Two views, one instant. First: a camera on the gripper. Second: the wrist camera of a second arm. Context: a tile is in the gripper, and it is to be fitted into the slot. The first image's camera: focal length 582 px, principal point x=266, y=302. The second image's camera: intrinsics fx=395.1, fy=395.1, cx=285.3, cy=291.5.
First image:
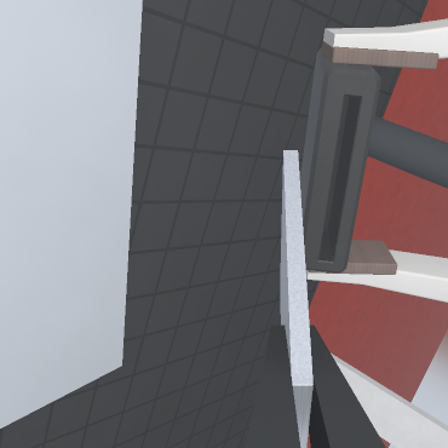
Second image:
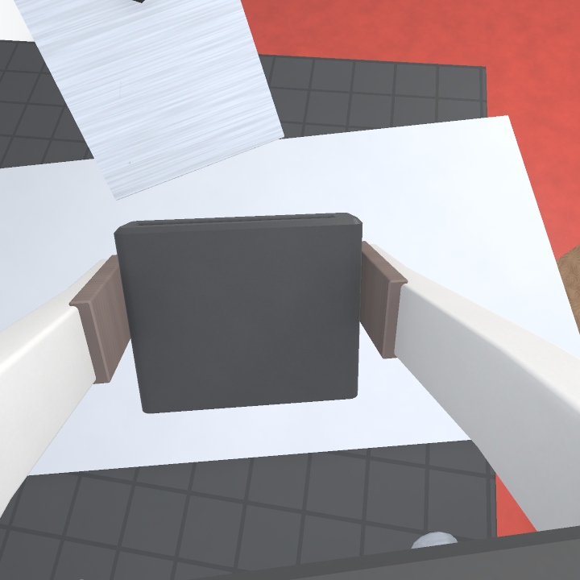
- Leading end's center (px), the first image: x=288, y=225
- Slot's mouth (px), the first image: x=338, y=184
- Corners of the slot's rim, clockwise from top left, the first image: x=344, y=95, x=361, y=97, x=333, y=262, x=318, y=260
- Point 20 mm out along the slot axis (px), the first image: x=342, y=202
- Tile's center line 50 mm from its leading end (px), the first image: x=291, y=328
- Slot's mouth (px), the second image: x=236, y=220
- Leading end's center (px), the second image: x=201, y=168
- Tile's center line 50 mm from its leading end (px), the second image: x=138, y=14
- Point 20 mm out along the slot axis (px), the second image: x=232, y=158
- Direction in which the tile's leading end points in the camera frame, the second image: [0.33, 0.87, 0.37]
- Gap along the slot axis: 17.2 mm
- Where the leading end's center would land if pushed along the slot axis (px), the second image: x=205, y=215
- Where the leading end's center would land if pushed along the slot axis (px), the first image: x=288, y=209
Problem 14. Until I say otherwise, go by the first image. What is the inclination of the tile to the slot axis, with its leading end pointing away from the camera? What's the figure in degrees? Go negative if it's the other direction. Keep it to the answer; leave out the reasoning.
-18
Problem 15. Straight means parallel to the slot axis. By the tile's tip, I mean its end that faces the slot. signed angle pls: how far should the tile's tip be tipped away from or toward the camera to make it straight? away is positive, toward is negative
+18°
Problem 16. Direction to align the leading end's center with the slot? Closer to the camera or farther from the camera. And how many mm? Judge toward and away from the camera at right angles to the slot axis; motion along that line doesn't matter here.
Closer, 7.6 mm
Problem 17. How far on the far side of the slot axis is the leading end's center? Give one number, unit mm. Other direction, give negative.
7.6
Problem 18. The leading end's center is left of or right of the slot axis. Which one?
Left
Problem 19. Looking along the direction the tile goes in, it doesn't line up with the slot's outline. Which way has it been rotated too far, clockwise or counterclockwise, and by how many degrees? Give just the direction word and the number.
counterclockwise 5
